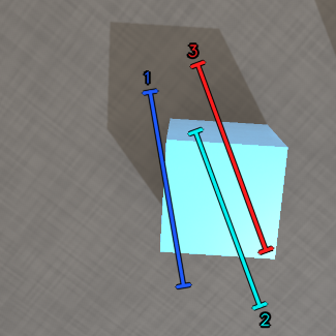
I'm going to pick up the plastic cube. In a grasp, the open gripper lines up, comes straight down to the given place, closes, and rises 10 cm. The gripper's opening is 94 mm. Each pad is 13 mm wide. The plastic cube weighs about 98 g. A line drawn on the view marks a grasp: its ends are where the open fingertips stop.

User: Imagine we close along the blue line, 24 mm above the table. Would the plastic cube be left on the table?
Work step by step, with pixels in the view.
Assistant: Open fingertips: [150, 92] and [183, 285]
Way in: clear.
The fingers overlap it by 24 mm from their tips.
Width at the pads: 48 mm
Once gripped, the pads press on it about 5° from head-on.
Weight: about 98 g
Center of mass: [218, 182], 23 mm horizontally from the middle of where it's gripped
The pads can hold that.
Answer: No
